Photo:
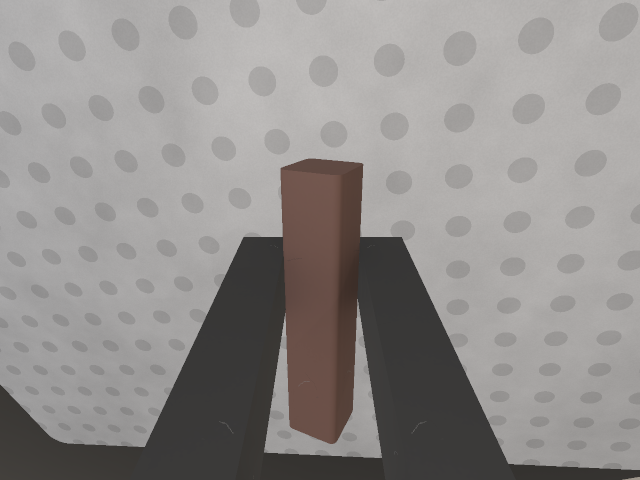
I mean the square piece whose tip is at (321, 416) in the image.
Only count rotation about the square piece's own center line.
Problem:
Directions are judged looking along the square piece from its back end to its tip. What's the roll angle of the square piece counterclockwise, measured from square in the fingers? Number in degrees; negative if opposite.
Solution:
-25.5

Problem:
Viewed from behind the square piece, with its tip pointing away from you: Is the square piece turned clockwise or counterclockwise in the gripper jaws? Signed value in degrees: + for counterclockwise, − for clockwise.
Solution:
-25.5

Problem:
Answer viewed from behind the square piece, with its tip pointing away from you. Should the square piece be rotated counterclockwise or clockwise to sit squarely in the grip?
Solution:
Counterclockwise

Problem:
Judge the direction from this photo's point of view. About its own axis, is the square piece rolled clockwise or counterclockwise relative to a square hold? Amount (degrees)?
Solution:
Clockwise, 25.5 deg
